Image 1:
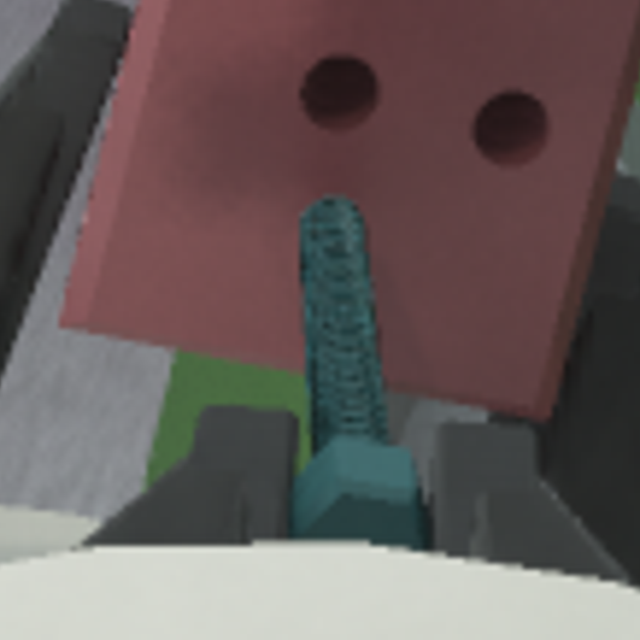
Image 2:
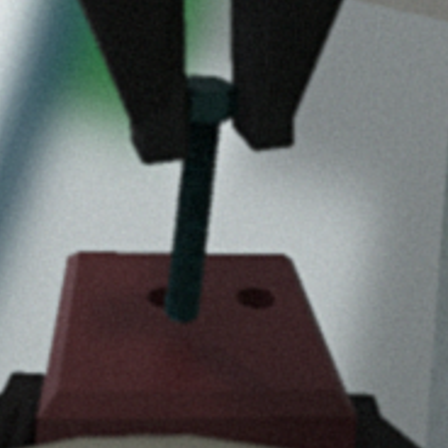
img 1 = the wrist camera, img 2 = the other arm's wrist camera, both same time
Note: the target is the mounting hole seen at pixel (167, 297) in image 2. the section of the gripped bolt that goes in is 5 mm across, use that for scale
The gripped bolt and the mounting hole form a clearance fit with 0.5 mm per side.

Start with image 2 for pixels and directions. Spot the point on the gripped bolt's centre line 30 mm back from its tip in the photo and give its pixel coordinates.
[205, 107]
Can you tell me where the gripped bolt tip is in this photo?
[181, 313]
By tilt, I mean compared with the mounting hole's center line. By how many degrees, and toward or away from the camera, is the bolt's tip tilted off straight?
2.6 degrees, away from the camera.
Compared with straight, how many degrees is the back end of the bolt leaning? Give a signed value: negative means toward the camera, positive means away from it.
-2.6°
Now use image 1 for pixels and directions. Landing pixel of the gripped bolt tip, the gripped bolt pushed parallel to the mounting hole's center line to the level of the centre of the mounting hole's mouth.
[330, 207]
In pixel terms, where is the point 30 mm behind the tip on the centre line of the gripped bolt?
[356, 512]
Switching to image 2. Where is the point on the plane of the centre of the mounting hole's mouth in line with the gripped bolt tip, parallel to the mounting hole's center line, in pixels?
[180, 331]
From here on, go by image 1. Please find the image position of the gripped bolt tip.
[331, 225]
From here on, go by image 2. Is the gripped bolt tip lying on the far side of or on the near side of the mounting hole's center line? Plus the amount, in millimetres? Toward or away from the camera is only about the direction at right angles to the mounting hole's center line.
near side, 8.5 mm
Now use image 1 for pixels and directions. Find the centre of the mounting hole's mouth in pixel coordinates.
[340, 93]
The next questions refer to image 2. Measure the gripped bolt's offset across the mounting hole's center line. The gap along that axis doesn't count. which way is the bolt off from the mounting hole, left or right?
right
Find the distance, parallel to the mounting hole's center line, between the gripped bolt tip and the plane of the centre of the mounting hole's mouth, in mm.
2.7 mm
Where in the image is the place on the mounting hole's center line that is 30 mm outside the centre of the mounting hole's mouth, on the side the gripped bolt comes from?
[179, 103]
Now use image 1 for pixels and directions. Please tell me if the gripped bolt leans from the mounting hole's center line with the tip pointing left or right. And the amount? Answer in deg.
left, 1.5°
